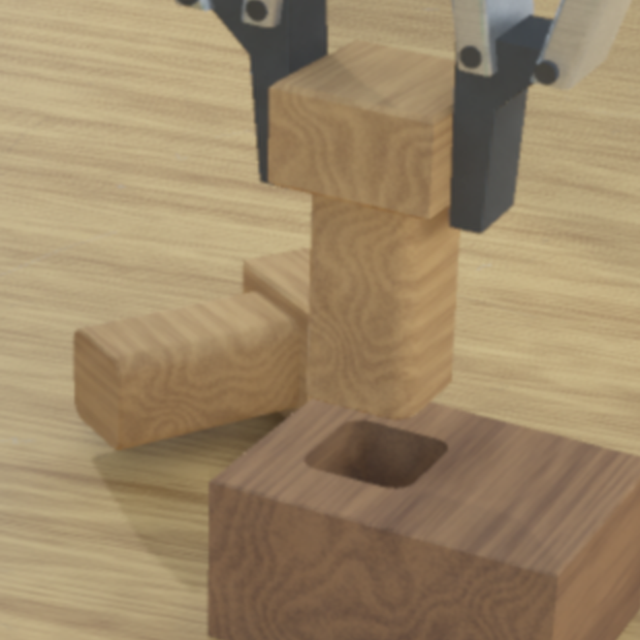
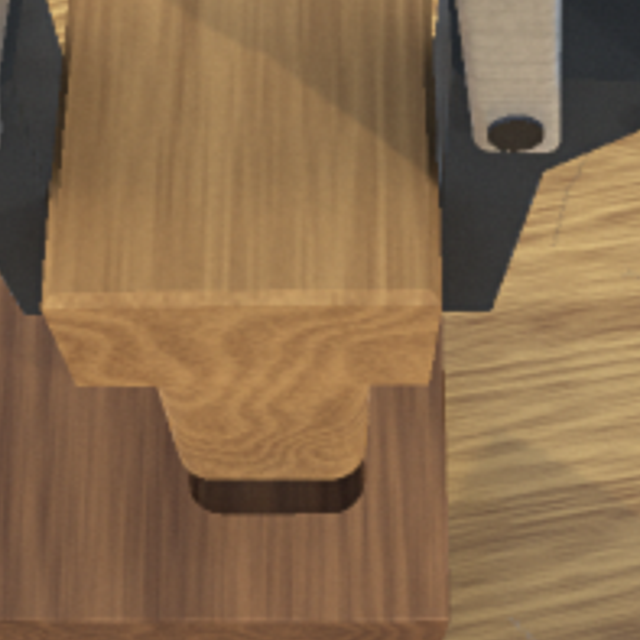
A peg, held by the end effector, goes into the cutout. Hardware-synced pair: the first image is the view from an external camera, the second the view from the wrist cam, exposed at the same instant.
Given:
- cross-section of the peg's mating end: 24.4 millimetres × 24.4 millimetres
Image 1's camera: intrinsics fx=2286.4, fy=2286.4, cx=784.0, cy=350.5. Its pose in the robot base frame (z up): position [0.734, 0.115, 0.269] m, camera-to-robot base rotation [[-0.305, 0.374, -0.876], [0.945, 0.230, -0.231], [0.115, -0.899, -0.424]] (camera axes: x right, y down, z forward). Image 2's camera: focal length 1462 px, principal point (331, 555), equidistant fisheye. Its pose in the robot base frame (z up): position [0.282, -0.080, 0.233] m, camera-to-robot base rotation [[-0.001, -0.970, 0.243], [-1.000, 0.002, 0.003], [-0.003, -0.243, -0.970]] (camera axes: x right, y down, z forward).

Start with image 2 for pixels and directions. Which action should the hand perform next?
It's lined up and straight, so push it straight in.

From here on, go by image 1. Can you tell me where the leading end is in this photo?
(379, 387)

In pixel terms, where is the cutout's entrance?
(377, 453)

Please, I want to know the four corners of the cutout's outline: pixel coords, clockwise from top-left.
(295, 463), (351, 416), (456, 443), (403, 493)

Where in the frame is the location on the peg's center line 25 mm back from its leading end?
(384, 277)

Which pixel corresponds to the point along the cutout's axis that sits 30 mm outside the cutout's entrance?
(382, 324)

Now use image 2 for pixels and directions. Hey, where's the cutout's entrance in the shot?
(277, 430)

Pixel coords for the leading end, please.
(272, 391)

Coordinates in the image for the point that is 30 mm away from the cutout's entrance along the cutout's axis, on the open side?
(267, 350)

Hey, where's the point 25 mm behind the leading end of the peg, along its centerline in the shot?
(264, 316)

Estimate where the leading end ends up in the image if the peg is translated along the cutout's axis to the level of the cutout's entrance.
(277, 430)

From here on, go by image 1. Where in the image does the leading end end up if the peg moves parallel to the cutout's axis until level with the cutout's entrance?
(376, 453)
